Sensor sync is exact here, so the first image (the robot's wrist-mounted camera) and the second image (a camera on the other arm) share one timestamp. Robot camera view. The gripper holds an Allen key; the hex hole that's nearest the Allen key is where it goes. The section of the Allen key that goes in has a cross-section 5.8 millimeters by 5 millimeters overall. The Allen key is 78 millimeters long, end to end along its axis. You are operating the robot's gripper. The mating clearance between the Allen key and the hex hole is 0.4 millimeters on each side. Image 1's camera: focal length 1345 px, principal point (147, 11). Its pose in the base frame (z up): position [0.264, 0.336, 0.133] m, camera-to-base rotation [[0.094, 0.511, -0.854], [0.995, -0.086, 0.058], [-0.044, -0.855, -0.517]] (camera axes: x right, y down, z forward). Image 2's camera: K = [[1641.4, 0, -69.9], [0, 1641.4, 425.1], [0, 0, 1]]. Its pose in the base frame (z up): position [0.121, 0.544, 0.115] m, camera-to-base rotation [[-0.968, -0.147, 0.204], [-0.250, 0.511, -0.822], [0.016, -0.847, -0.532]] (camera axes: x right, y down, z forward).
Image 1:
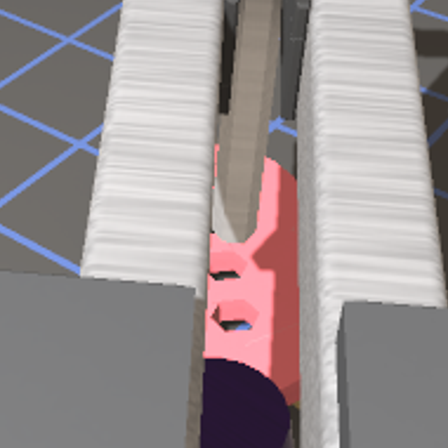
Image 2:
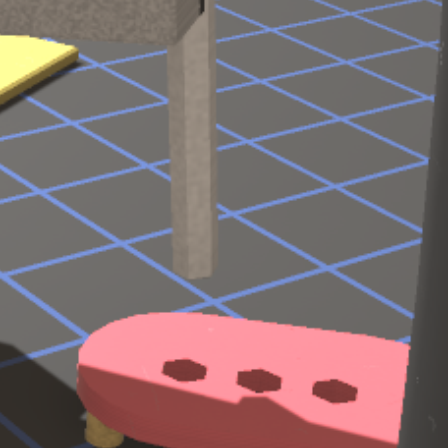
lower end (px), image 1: (233, 230)
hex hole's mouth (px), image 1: (235, 315)
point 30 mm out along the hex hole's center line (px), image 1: (232, 130)
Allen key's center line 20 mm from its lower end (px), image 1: (246, 110)
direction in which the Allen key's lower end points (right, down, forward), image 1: [-0.04, 0.80, 0.60]
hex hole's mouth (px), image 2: (184, 370)
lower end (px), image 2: (195, 270)
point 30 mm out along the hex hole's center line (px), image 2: (208, 157)
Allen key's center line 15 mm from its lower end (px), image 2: (193, 163)
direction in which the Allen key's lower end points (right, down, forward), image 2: [0.11, 0.82, 0.56]
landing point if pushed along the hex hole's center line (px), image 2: (184, 369)
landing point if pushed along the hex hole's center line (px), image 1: (234, 315)
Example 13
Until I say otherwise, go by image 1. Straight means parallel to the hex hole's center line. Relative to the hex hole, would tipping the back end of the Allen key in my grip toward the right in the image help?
No
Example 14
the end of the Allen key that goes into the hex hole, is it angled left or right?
left
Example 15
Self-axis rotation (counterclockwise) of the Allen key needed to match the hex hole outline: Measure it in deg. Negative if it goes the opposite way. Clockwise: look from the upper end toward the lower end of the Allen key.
10
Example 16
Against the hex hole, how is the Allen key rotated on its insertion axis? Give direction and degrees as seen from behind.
Clockwise 10°
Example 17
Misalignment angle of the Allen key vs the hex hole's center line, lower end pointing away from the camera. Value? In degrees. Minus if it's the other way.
6
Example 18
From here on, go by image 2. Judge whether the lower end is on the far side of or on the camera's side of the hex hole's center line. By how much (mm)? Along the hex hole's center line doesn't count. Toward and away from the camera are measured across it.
0.1 mm to the far side
